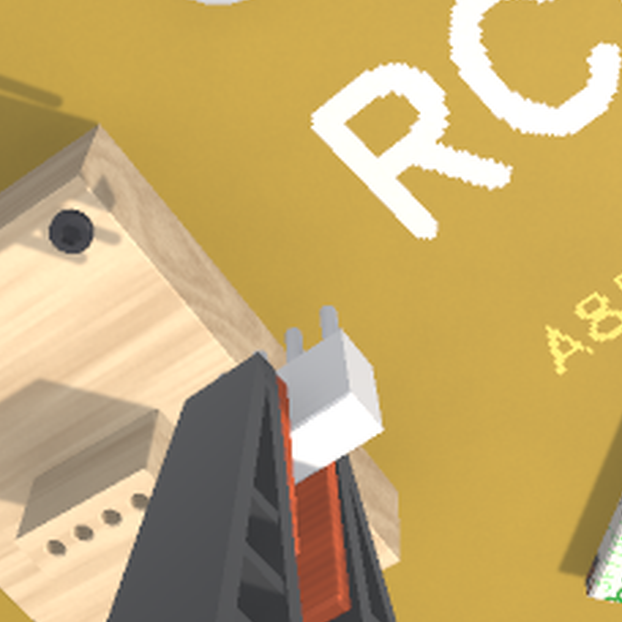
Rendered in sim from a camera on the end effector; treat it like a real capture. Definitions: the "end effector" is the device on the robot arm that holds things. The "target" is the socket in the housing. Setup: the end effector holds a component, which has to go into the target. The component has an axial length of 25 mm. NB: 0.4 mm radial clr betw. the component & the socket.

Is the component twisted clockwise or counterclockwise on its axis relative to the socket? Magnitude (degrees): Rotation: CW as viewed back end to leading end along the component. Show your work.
Across its leading end, its midline runs from (220, 382) to (334, 308)
Matched to the socket, that would run from (219, 381) to (335, 309)
So it's rolled about 1° counterclockwise
Answer: 1° counterclockwise

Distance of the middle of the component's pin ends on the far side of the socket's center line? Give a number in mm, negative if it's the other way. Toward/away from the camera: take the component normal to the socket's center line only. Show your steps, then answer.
Leading end at (276, 346), socket at (96, 526)
Gap along the axis ≈ 3.4 mm
Pushed straight in, it lands at (277, 331)
Its miss has a component of 224.6 px to the near side
Scale that way ≈ 6.25 px/mm
Offset = 224.6 / 6.25 = 35.9 mm
Answer: -35.9

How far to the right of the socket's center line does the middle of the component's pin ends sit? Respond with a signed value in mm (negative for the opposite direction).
18.5

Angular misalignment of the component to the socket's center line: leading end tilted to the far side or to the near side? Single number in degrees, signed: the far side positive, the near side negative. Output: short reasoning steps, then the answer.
Leading end at (276, 346)
10 mm back along its center line: (279, 389)
If it were straight, that would be at (272, 392)
The difference has a component of 3.8 px to the near side
At about 7.29 px/mm, that's 3.8 / 7.29 = 0.5 mm
Its back end leans asin(0.5 / 10) = 3° that way, so its leading end points to the far side
Answer: 3

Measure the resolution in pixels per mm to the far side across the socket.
5.6

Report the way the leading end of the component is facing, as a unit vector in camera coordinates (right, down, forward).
[0.00, -0.56, 0.83]

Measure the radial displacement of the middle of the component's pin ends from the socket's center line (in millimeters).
40.4
